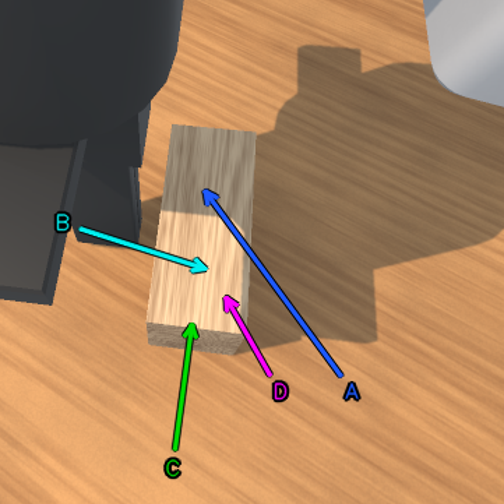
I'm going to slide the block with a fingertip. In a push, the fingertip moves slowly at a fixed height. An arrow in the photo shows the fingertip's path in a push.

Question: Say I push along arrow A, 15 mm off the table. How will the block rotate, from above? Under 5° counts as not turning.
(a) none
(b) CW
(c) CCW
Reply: c
